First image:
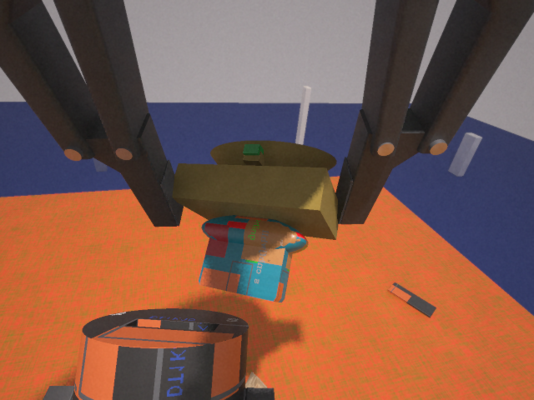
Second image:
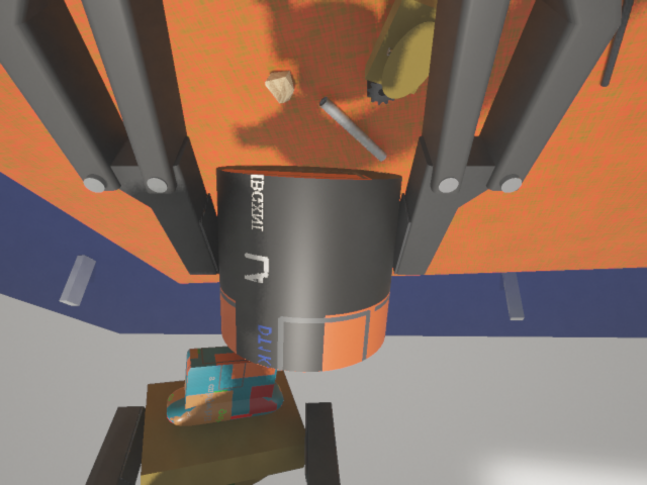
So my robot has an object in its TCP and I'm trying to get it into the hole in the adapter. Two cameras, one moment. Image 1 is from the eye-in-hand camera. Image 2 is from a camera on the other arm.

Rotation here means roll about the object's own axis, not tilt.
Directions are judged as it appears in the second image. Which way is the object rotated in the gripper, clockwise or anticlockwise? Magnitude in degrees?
20 degrees anticlockwise
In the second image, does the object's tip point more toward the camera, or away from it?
toward
